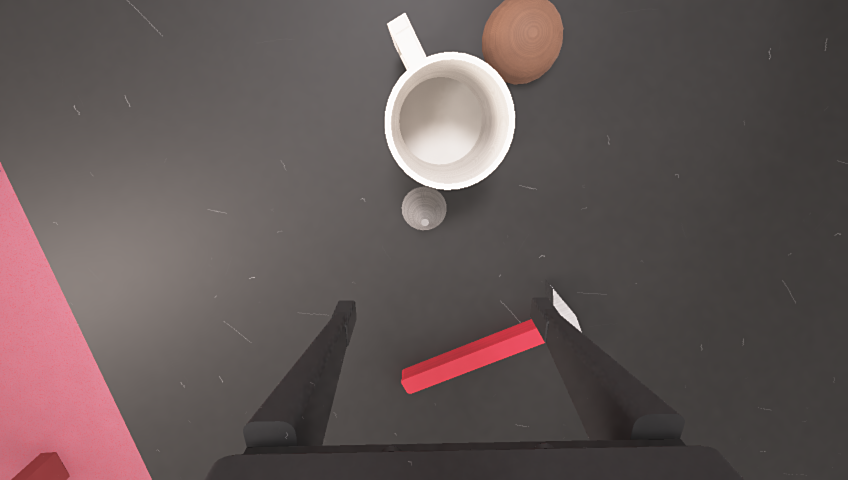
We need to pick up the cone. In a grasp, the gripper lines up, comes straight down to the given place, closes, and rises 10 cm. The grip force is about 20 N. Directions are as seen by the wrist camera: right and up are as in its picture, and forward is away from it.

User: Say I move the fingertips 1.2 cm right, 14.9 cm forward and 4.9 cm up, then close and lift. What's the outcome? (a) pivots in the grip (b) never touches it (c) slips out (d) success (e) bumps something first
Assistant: d
